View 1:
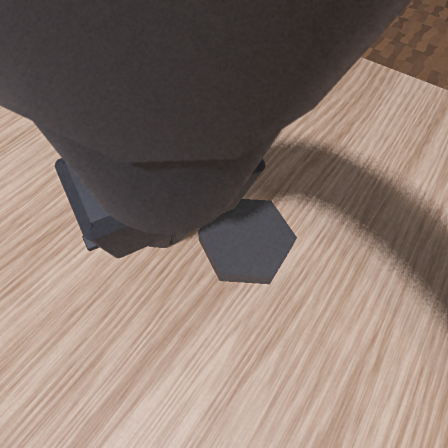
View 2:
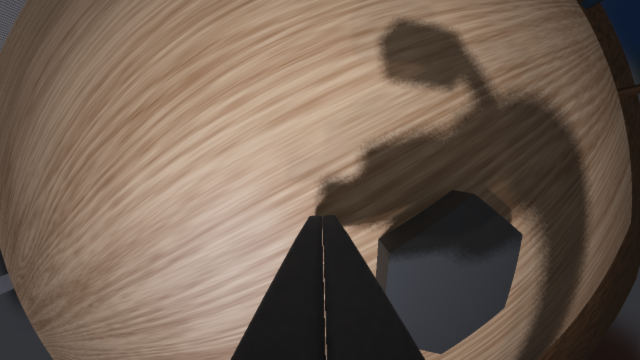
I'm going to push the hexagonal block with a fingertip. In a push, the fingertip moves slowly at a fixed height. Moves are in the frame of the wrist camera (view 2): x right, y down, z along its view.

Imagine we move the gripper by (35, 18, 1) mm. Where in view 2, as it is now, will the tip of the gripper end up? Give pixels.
(398, 258)

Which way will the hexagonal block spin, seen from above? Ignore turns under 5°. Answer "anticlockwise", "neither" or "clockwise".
neither

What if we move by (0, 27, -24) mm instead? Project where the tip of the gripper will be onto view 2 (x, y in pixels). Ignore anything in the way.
(322, 307)

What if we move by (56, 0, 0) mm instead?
(441, 219)
